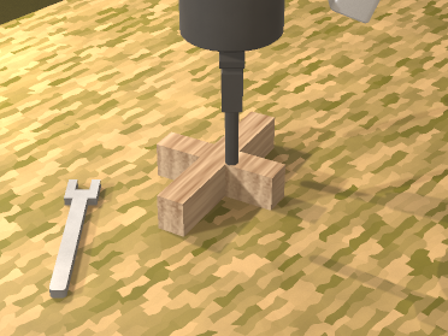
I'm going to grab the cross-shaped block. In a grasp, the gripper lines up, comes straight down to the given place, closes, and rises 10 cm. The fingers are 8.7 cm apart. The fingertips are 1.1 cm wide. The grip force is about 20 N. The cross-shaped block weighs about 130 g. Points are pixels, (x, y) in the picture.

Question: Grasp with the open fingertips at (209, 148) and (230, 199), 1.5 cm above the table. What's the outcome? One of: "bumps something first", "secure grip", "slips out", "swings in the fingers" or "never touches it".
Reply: secure grip
